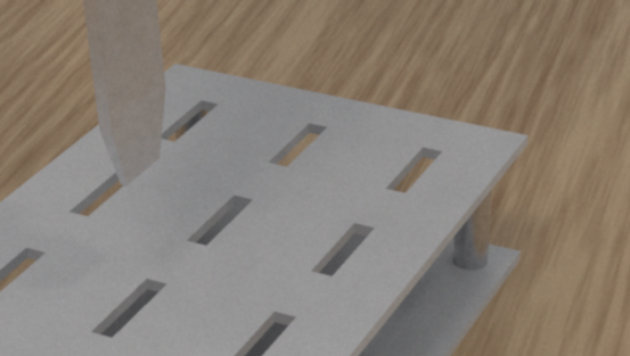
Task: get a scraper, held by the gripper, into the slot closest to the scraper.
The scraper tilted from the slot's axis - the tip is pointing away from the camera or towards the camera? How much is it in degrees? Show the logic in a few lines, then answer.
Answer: Tip at (140, 171)
10 mm back along its center line: (131, 92)
If it were straight, that would be at (135, 92)
The difference has a component of 0.2 px towards the camera
At about 3.93 px/mm, that's 0.2 / 3.93 = 0.1 mm
Its rear end leans asin(0.1 / 10) = 1° that way, so its tip points away from the camera
So: away, 1 deg
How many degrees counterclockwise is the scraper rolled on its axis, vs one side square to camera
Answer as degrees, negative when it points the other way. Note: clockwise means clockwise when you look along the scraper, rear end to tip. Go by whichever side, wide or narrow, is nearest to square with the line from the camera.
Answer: -35
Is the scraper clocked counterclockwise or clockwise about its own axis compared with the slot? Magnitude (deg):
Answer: clockwise, 2 deg
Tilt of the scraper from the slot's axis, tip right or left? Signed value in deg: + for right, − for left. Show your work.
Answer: Tip at (140, 171)
10 mm back along its center line: (131, 92)
If it were straight, that would be at (135, 92)
The difference has a component of 3.9 px left
At about 9.01 px/mm, that's 3.9 / 9.01 = 0.4 mm
Its rear end leans asin(0.4 / 10) = 2° that way, so its tip points right
So: 2
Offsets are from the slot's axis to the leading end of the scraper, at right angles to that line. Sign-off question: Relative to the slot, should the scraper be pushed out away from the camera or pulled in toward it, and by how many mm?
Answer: In toward the camera, 4.1 mm
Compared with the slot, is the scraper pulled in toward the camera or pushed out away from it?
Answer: Pushed out
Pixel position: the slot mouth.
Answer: (129, 307)
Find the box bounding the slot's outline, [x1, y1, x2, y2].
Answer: [90, 278, 167, 337]
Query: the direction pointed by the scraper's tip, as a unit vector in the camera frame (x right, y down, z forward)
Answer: [0.05, 0.84, 0.53]
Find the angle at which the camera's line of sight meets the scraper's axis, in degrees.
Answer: 61 deg
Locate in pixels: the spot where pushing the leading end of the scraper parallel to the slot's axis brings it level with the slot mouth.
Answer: (148, 287)
